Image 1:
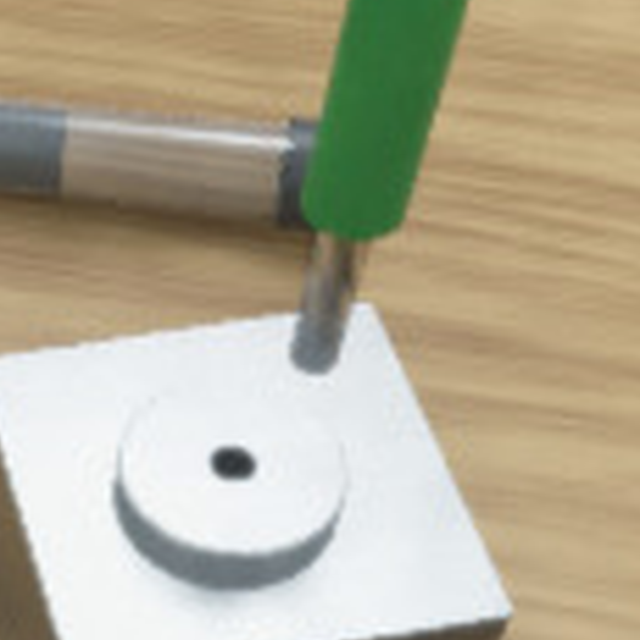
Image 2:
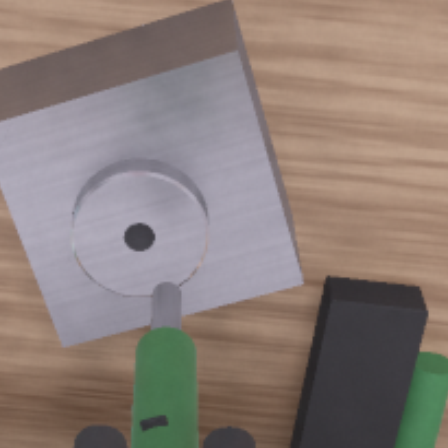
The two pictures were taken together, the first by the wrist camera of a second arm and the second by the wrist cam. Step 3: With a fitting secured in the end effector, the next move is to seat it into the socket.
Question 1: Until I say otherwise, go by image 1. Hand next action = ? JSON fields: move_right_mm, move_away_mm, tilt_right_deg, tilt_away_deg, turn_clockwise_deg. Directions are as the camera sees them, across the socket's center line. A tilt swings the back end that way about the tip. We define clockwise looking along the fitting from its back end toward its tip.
{"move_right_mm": -3.8, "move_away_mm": 0.6, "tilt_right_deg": 0, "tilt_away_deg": 0, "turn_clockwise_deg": 0}
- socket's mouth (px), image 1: [233, 463]
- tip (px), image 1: [312, 358]
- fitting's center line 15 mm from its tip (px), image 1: [355, 196]
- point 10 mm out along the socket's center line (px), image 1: [254, 373]
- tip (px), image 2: [166, 294]
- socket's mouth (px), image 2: [139, 237]
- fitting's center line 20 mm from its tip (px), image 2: [165, 380]
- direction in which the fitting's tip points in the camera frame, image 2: [0.04, -0.52, 0.85]
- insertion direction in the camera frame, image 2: [0.04, -0.52, 0.85]
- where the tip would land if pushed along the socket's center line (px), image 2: [167, 246]
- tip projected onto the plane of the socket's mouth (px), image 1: [280, 479]
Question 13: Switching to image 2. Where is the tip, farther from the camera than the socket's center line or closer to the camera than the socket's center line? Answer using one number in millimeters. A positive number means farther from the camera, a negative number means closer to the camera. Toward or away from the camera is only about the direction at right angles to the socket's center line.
1
